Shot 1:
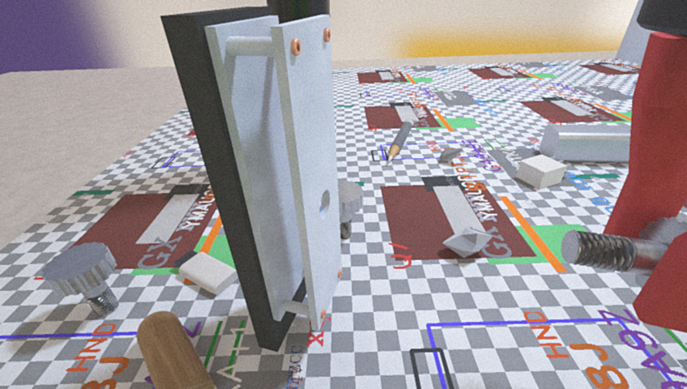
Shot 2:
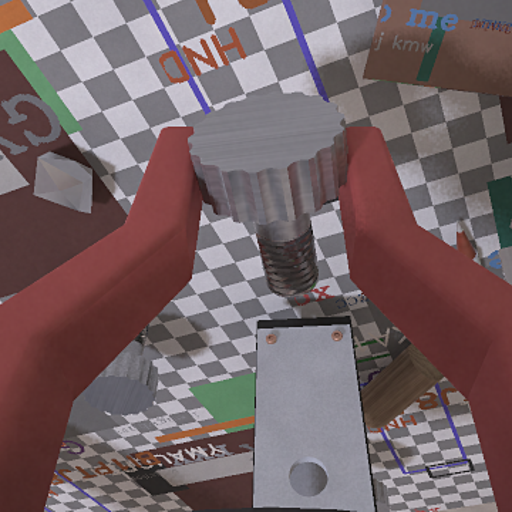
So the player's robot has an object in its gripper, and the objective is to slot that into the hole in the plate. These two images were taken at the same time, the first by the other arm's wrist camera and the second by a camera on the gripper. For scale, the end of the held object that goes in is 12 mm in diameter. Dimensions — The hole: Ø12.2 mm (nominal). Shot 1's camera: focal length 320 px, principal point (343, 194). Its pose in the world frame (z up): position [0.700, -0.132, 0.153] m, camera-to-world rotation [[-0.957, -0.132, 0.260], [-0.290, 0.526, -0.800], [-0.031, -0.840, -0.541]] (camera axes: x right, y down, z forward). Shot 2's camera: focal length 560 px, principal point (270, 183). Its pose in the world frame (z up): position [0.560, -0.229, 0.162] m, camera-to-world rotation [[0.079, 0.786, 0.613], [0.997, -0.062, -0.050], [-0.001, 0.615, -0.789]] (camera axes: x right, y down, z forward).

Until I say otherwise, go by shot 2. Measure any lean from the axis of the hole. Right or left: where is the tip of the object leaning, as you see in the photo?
right
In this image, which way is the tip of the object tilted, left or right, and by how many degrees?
Right, 4 degrees
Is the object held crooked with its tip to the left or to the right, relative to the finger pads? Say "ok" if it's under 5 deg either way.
right
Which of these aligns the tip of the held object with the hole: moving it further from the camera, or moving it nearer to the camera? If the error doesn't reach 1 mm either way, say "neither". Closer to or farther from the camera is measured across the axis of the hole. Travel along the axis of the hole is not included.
nearer
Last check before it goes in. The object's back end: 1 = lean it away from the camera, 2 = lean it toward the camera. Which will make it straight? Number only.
2
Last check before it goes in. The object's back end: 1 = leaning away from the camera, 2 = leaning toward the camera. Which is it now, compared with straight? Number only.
1
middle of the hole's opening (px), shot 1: (325, 204)
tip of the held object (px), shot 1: (569, 246)
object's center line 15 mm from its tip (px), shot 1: (618, 253)
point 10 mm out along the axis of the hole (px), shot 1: (348, 208)
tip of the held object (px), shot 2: (292, 279)
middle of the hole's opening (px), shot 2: (308, 476)
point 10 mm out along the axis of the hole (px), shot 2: (307, 460)
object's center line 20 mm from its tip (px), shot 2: (280, 208)
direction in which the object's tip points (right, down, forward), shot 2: [0.15, 0.81, 0.57]
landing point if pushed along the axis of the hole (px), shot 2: (308, 468)
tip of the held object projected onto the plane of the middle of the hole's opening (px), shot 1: (325, 209)
